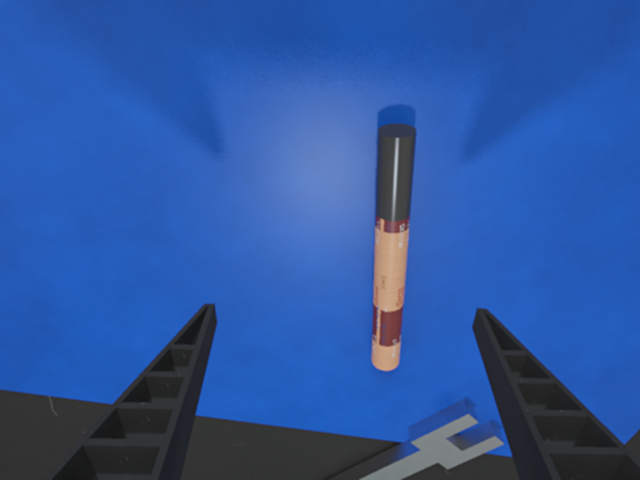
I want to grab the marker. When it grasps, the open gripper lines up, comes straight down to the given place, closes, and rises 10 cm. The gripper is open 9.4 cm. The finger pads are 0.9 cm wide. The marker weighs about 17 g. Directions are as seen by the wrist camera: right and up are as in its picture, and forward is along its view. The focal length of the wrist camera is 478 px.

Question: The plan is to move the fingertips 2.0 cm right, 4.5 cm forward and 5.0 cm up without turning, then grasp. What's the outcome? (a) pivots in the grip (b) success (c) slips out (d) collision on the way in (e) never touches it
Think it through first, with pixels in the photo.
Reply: Open fingertips: (282, 189) and (486, 193)
Their height above the table: 0.6 cm
Way in: clear.
The fingers overlap it by 1.1 cm from their tips.
Width at the pads: 1.6 cm
Once gripped, the pads press on it about 5° from head-on.
Weight: about 17 g
Center of mass: (390, 263), 3.9 cm horizontally from the middle of where it's gripped
The pads can hold that.
Answer: b

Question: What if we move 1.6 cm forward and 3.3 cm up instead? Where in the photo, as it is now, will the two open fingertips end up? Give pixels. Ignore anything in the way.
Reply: (224, 223) and (461, 228)

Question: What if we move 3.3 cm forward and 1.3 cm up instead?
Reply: (232, 270) and (449, 274)

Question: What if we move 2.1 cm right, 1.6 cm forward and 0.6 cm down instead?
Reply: (278, 323) and (515, 327)

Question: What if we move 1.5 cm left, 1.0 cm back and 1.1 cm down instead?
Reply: (165, 350) and (438, 355)
